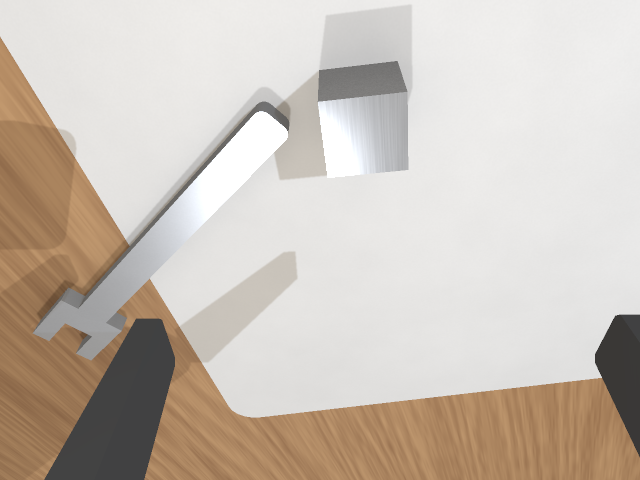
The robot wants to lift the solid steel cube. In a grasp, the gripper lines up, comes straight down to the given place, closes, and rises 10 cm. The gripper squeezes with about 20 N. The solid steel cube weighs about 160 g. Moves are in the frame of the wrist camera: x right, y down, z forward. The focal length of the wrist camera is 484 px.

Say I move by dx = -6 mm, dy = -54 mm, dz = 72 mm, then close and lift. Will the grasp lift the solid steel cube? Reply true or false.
true

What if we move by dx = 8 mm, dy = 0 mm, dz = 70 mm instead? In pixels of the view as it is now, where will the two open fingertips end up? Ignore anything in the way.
(254, 298) and (510, 295)

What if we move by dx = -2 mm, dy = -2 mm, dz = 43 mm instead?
(205, 302) and (509, 299)
